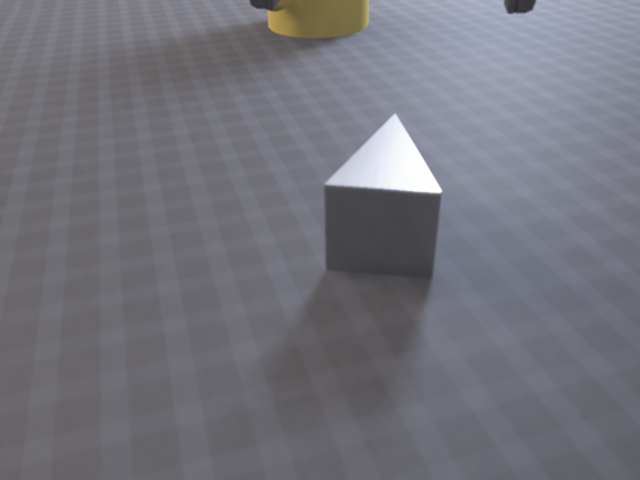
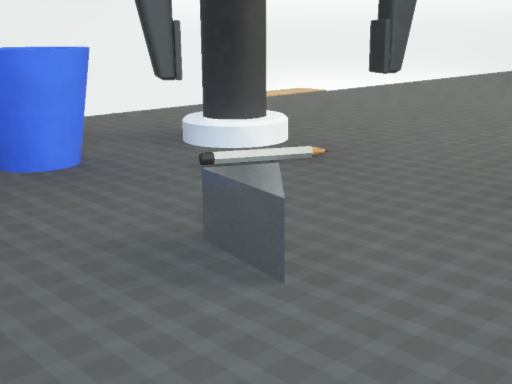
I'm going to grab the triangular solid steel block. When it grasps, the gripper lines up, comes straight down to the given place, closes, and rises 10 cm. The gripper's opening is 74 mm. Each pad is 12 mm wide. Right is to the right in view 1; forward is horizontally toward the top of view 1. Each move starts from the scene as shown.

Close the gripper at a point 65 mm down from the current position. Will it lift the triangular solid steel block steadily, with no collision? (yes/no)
yes

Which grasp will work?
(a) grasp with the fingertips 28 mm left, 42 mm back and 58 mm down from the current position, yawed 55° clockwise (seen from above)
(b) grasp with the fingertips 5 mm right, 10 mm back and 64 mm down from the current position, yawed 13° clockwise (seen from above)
(b)

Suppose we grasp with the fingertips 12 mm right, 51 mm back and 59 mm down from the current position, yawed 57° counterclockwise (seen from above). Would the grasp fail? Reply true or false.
true

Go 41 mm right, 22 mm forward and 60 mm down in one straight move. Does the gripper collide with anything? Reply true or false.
false

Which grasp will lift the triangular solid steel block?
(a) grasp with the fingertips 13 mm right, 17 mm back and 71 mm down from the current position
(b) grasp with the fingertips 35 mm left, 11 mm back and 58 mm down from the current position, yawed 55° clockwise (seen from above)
(a)

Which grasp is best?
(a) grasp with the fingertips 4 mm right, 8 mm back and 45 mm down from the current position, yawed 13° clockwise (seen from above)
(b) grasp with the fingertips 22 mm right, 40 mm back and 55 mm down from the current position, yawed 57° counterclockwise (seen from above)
(a)

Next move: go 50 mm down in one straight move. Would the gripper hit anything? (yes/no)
no

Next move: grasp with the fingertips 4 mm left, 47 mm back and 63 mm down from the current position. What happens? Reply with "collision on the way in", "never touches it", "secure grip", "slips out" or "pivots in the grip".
secure grip

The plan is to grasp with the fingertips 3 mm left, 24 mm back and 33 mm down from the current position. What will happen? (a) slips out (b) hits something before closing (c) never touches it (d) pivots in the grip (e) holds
c

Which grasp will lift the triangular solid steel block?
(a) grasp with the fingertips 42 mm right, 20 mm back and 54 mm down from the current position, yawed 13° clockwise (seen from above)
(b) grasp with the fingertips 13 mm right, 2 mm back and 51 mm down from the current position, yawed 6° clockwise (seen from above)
(b)
